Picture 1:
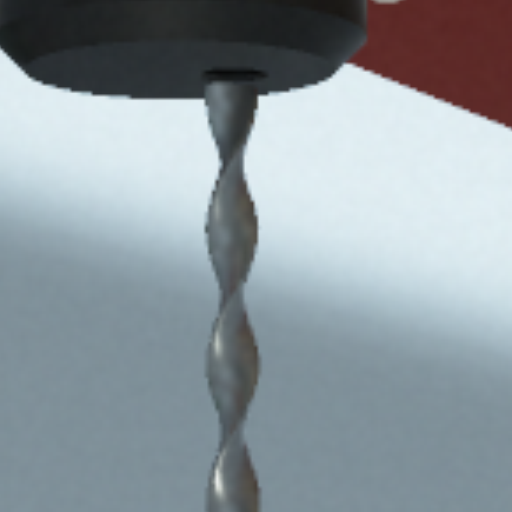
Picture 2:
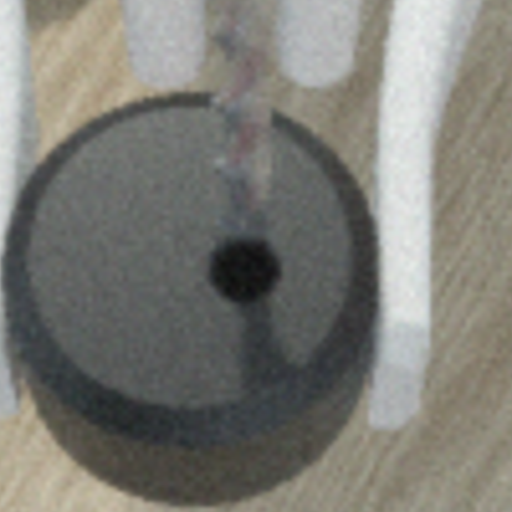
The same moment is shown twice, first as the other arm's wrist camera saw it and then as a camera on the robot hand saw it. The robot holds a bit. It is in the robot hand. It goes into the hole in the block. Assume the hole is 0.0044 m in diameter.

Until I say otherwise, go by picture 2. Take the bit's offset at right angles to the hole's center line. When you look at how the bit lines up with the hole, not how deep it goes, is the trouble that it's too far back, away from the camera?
Yes
